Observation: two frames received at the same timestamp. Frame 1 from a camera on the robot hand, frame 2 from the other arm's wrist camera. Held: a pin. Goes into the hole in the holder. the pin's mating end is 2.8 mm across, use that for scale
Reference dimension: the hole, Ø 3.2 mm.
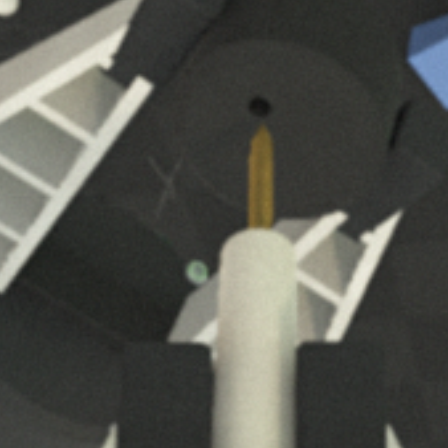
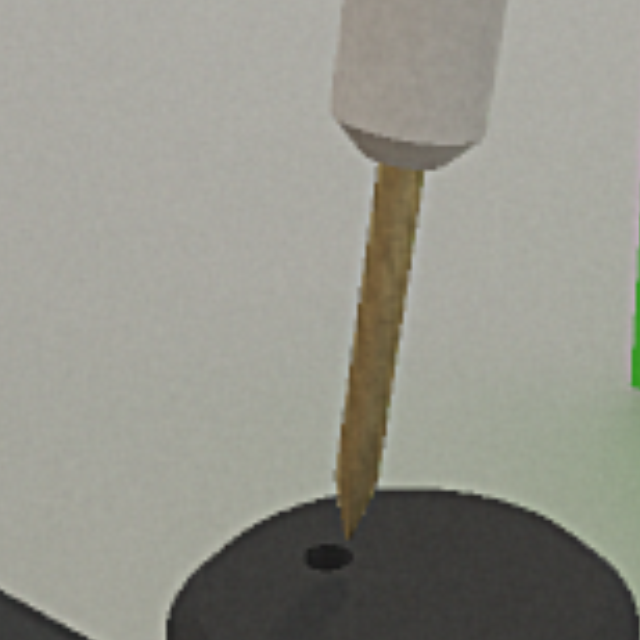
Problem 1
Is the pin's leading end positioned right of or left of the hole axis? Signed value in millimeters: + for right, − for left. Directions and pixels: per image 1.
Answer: 1

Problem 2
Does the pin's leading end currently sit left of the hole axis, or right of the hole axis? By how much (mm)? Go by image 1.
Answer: right, 1 mm
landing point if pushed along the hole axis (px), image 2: (349, 563)

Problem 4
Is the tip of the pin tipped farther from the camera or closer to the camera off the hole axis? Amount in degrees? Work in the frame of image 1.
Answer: farther, 4°
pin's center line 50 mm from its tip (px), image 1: (254, 408)
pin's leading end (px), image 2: (347, 538)

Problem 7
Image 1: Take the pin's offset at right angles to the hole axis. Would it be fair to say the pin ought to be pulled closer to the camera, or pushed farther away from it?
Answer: pulled
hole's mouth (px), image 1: (259, 107)
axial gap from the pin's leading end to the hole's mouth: 2 mm
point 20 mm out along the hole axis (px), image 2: (310, 262)
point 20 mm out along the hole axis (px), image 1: (224, 202)
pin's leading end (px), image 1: (262, 125)
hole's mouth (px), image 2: (327, 557)
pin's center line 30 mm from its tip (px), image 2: (418, 50)

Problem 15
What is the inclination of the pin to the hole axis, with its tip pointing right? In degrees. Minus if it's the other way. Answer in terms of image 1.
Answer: -11
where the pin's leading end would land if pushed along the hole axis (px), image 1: (265, 116)

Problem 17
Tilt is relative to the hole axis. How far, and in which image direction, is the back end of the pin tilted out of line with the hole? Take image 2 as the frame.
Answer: 10° to the right
